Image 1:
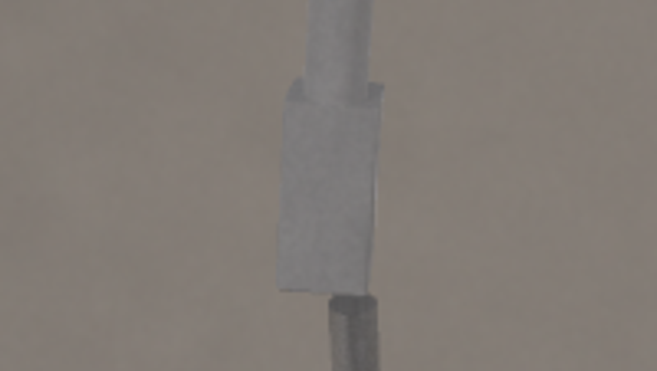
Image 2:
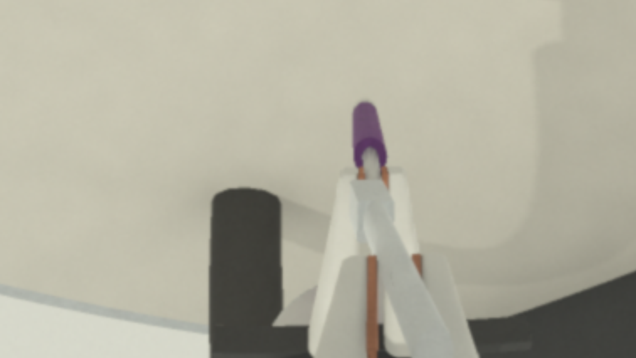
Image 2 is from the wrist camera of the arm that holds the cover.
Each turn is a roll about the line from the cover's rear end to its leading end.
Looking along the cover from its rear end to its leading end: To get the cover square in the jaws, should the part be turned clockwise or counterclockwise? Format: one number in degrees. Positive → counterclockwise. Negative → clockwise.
5

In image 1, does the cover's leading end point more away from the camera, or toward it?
Away

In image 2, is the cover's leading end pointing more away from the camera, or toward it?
Away
